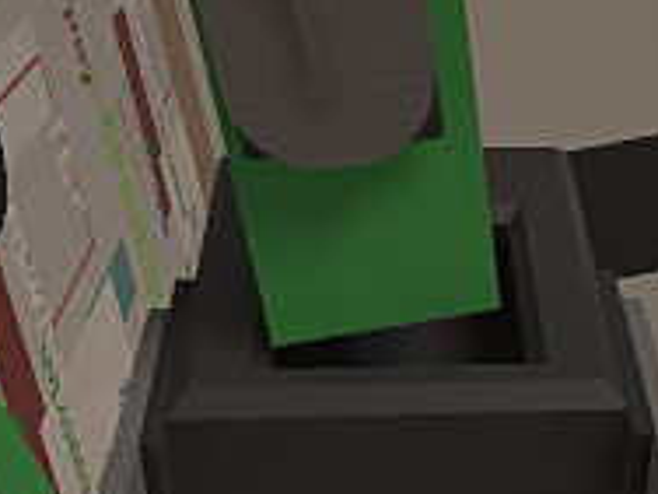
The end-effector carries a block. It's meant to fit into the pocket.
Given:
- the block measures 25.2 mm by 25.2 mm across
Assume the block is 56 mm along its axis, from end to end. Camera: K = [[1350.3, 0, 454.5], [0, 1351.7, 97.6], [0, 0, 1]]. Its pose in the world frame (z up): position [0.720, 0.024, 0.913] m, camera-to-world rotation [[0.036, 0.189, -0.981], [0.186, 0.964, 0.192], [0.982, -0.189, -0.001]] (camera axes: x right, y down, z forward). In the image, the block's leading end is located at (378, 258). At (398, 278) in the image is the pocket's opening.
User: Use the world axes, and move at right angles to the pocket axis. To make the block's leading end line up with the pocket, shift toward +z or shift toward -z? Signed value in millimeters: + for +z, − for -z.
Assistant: 2
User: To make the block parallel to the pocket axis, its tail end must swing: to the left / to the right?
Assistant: Right
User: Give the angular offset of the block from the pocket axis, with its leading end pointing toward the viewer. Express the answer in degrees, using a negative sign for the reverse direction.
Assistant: -5
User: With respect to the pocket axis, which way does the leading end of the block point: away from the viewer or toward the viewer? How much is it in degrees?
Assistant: 5° away
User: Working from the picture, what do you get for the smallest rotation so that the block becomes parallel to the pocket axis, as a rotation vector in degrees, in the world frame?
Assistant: [-6, -3, -4]
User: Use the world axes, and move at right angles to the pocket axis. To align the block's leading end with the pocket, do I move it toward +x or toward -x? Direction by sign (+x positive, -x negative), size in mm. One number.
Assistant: 0
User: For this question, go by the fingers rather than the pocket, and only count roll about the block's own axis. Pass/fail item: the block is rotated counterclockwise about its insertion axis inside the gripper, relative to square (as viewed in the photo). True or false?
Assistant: True
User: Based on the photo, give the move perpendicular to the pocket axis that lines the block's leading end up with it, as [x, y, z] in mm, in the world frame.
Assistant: [-0.1, 0.4, 2.3]
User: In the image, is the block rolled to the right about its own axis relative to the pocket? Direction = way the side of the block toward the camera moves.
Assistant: Yes
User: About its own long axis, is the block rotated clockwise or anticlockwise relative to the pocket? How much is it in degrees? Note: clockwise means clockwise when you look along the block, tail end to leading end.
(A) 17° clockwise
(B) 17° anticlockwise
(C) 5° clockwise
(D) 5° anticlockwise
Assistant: D
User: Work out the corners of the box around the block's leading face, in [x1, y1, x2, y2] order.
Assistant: [275, 182, 494, 345]
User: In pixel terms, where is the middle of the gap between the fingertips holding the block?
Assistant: (348, 66)
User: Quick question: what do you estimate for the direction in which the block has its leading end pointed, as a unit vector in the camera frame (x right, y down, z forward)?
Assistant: [0.10, 0.83, 0.55]
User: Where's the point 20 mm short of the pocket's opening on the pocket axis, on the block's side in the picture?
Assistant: (396, 132)
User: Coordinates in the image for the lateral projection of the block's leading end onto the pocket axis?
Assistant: (398, 258)
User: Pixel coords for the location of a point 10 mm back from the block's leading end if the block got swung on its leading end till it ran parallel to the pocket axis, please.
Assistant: (376, 186)
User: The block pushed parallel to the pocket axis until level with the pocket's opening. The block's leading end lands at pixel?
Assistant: (378, 279)
